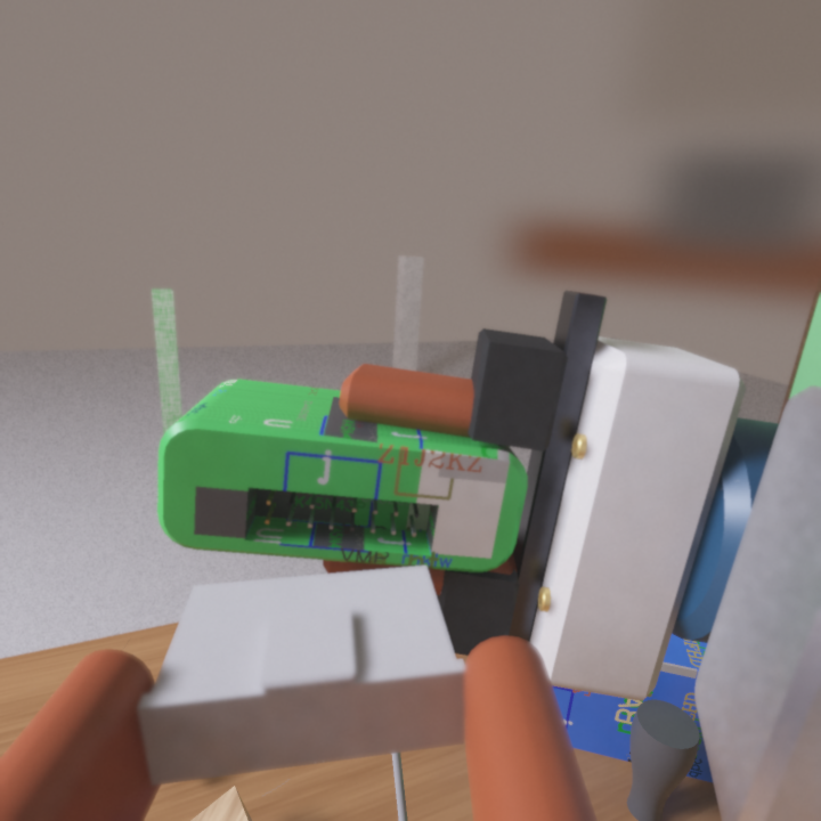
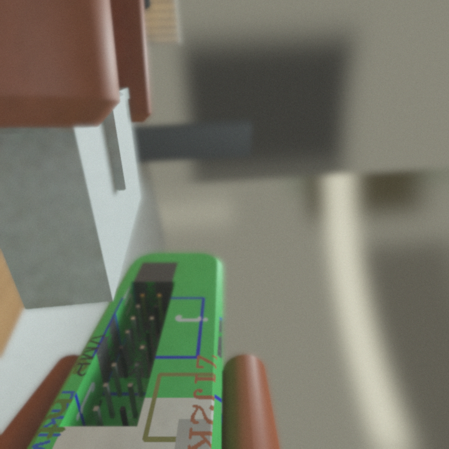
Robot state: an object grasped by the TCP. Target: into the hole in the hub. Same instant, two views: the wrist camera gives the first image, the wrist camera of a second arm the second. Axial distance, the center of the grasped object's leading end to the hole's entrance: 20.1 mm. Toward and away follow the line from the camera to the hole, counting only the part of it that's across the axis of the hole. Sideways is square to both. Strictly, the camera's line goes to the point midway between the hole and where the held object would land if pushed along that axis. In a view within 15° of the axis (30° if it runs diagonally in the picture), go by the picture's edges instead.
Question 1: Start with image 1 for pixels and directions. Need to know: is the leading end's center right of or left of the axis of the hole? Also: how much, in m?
left, 0.0029 m
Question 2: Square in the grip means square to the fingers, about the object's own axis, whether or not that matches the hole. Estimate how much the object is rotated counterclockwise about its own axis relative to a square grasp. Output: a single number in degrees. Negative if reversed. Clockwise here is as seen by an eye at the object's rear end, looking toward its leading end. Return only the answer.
-2
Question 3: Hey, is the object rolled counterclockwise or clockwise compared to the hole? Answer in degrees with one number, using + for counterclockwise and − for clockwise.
8
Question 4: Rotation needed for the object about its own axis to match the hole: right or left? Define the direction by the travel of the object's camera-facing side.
right
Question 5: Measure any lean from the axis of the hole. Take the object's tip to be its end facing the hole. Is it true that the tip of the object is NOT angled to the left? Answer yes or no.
no
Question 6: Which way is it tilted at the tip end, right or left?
left
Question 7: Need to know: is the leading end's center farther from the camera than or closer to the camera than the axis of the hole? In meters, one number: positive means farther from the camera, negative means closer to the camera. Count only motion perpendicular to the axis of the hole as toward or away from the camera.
0.0045
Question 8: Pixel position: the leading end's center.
(315, 603)
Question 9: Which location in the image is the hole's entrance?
(342, 522)
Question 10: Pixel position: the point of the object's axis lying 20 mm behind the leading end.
(312, 699)
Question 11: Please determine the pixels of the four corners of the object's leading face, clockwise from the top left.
(194, 584), (426, 564), (425, 620), (202, 643)
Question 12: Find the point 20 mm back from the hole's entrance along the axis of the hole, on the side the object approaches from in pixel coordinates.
(336, 580)
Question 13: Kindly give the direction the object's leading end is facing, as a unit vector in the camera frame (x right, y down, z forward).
[-0.15, -0.28, 0.95]
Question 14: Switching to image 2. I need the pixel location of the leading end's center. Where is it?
(101, 237)
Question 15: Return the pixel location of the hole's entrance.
(133, 333)
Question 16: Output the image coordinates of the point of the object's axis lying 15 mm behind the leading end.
(83, 157)
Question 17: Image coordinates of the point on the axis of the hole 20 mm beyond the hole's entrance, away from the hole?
(120, 245)
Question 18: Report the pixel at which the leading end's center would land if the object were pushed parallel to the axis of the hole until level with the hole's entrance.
(116, 323)
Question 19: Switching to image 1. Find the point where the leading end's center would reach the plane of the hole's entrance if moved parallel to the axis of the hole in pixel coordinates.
(324, 541)
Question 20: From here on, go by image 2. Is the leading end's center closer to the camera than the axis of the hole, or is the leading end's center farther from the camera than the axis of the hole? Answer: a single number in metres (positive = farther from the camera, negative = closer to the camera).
0.0045
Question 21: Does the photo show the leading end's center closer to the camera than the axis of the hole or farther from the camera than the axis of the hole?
farther
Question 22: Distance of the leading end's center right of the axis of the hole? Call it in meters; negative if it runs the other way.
-0.0029
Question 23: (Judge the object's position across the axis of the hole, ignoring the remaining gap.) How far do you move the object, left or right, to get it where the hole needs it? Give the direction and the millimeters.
2.9 mm right
